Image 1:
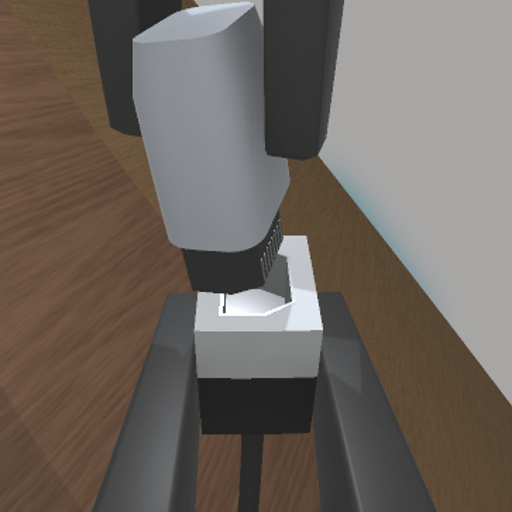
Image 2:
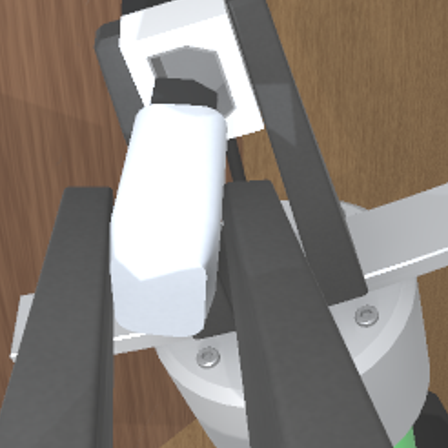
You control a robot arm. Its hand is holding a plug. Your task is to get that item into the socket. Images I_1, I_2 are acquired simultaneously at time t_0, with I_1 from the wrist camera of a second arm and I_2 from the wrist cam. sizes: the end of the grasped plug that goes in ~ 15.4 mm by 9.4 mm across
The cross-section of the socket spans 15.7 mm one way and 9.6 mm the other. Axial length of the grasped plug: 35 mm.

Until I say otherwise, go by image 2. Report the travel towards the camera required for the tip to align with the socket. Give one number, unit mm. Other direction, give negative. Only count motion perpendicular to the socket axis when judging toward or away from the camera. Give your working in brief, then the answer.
Image 2: tip at (186, 117), socket at (194, 89)
Image 1: tip at (242, 260), socket at (256, 278)
Let g be the gap along the axis, d the offset away from image 2's camera, and s the offset to the right in image 2
s ≈ -1.7 mm
In image 2 it looks 4.2 mm out along the axis: 0.56 g + 0.83 d + 0.01 s = 4.2
In image 1 it looks 2.6 mm out along the axis: 0.79 g - 0.61 d - 0.11 s = 2.6
Solving: g = 4.6 mm, d = 2.0 mm
Answer: 2.0

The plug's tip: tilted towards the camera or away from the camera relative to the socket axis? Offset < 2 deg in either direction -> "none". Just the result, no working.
towards

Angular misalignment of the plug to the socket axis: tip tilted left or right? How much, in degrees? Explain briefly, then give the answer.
Tip at (186, 117)
30 mm back along its center line: (163, 268)
If it were straight, that would be at (199, 260)
The difference has a component of 37.3 px left
At about 8.21 px/mm, that's 37.3 / 8.21 = 4.5 mm
Its tail end leans asin(4.5 / 30) = 9° that way, so its tip points right
Answer: 9 deg right

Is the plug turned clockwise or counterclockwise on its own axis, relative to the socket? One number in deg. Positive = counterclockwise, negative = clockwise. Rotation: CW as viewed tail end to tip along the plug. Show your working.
Across its tip, its midline runs from (156, 115) to (217, 119)
Matched to the socket, that would run from (158, 122) to (215, 112)
So it's rolled about 18° clockwise
Answer: -18

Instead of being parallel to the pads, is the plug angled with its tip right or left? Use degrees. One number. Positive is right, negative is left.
9
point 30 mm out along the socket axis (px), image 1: (259, 86)
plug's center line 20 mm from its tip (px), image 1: (217, 133)
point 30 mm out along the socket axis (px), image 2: (210, 222)
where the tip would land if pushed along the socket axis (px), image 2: (185, 101)
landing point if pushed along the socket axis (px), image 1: (242, 285)
